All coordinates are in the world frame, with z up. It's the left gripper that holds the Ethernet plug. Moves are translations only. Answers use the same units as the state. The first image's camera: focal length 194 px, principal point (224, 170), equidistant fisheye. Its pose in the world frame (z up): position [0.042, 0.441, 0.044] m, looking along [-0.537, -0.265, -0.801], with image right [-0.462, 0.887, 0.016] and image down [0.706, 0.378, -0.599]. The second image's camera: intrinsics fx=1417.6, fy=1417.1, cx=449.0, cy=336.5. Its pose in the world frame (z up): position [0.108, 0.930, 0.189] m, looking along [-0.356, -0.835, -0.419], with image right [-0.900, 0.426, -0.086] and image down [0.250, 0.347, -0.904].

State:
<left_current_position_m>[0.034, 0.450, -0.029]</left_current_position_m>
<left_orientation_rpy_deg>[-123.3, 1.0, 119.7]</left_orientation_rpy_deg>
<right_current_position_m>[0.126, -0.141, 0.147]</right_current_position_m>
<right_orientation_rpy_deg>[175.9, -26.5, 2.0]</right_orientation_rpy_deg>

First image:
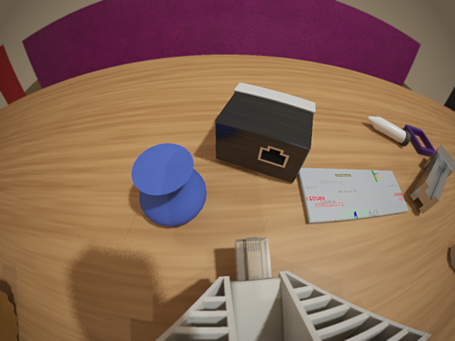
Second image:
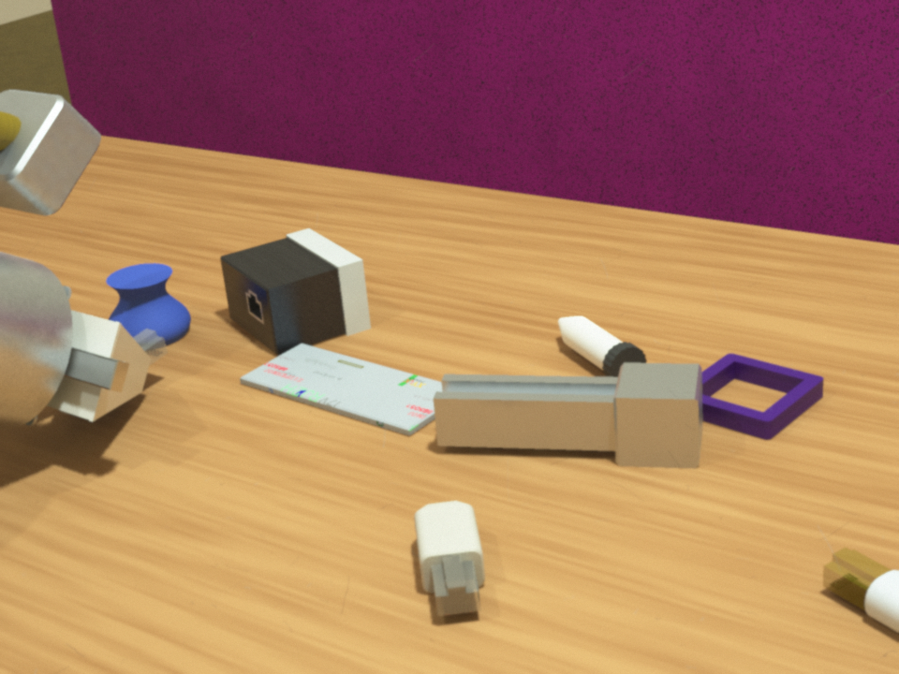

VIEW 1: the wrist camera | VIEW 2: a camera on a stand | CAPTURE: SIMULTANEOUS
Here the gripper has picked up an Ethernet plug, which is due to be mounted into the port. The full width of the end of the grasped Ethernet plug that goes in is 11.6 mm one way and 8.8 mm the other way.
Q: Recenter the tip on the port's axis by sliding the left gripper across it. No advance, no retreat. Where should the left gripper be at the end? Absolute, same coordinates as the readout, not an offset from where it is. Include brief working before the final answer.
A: Now at [0.034, 0.450, -0.029]
Move by [0.000, -0.002, 0.001]
x: 0.034 + 0.000 = 0.034
y: 0.450 - 0.002 = 0.448
z: -0.029 + 0.001 = -0.028
So: [0.034, 0.448, -0.028]
